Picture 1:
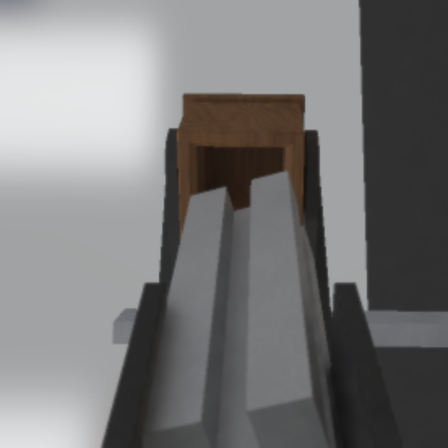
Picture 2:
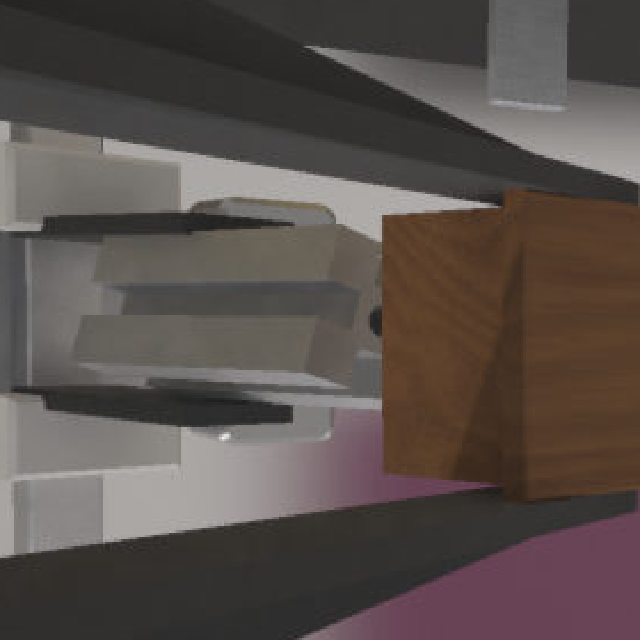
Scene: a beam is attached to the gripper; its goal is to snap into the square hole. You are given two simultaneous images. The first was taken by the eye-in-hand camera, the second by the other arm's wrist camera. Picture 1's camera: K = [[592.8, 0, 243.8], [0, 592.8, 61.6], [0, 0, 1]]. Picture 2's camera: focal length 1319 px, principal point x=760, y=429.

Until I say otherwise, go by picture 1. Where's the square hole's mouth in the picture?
x=240, y=190
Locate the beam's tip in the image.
x=252, y=226
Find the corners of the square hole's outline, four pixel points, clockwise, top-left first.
x=195, y=149, x=285, y=150, x=284, y=230, x=197, y=229
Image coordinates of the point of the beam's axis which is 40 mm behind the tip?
x=250, y=382
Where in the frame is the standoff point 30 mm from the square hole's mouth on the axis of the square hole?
x=235, y=264
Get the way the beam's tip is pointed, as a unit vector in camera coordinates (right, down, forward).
[0.02, -0.27, 0.96]
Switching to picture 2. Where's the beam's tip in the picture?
x=381, y=321
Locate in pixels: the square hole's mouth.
x=475, y=346
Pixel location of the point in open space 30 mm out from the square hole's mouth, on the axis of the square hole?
x=321, y=344
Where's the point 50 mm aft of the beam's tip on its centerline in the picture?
x=164, y=319
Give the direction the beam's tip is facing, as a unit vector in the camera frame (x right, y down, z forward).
[0.83, 0.05, -0.55]
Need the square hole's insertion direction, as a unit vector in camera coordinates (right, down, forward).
[0.82, 0.04, -0.56]
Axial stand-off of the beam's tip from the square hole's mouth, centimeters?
2.04 cm
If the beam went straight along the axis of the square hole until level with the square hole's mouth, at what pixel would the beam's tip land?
x=489, y=321
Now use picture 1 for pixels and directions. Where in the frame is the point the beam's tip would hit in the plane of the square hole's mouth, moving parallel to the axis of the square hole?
x=254, y=181
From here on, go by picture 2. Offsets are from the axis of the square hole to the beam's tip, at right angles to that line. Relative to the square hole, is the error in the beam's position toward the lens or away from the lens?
Away from the lens
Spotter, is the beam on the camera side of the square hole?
No
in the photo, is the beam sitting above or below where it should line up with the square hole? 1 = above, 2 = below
1
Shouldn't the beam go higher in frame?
No
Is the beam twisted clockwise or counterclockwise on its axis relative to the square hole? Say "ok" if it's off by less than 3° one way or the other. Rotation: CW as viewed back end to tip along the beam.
counterclockwise
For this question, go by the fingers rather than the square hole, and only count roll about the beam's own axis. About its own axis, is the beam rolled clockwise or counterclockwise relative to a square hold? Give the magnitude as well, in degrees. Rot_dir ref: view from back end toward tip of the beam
counterclockwise, 17°
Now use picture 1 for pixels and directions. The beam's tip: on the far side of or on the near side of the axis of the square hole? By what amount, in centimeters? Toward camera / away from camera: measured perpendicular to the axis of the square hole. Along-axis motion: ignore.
near side, 0.26 cm
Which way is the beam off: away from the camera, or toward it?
toward
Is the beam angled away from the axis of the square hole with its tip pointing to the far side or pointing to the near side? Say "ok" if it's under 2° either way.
ok
